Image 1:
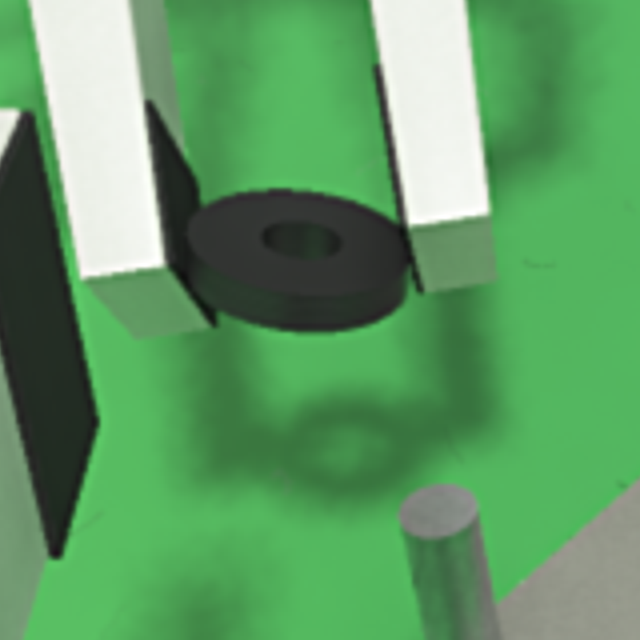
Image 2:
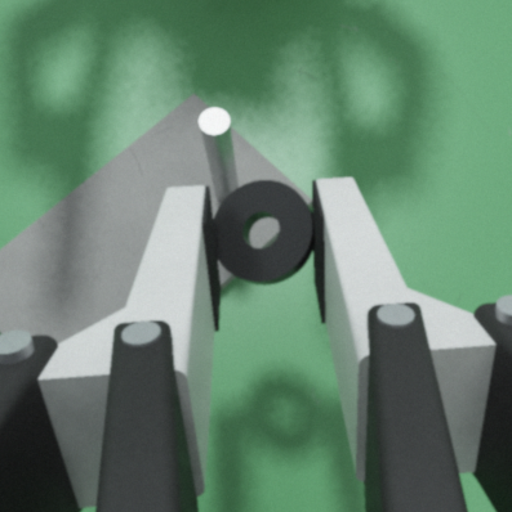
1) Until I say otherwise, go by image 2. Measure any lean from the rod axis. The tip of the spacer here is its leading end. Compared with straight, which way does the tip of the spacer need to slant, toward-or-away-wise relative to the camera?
Toward the camera
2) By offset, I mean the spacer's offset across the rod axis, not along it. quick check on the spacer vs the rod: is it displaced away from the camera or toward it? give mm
toward the camera, 29.9 mm
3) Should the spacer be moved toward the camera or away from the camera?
away from the camera
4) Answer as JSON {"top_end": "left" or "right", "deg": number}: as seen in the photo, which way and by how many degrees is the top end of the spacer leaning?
{"top_end": "left", "deg": 16}
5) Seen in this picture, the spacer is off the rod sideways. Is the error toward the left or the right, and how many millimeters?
Toward the right, 7.6 mm
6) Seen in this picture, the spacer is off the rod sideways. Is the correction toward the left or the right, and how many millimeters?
Toward the left, 7.6 mm
